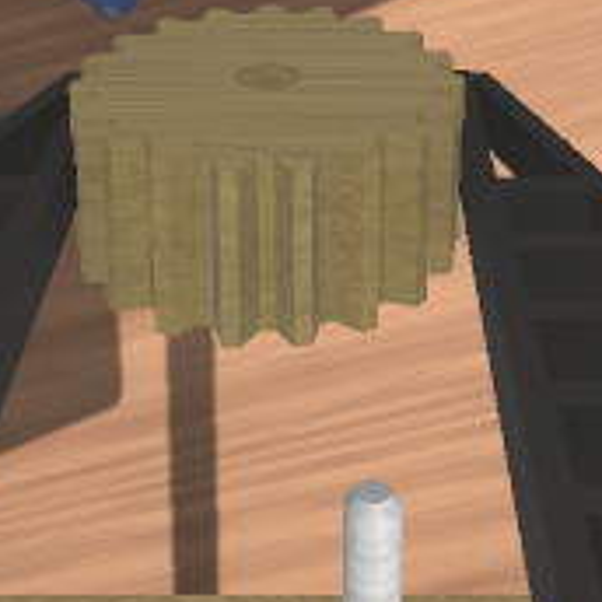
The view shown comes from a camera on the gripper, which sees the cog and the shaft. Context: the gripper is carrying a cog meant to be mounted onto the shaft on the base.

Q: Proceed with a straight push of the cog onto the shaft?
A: Not yet. Swing the cog's back end 3° to the far side, pivoting on its leading end. Shift the cog 8.8 mm right and 1.2 mm to the near side. Then slide it straight on.
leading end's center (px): (269, 231)
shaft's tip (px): (372, 492)
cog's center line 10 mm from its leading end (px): (268, 122)
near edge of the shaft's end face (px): (373, 504)
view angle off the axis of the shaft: 52°
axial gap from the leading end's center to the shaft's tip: 24.1 mm
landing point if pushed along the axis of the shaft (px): (272, 483)
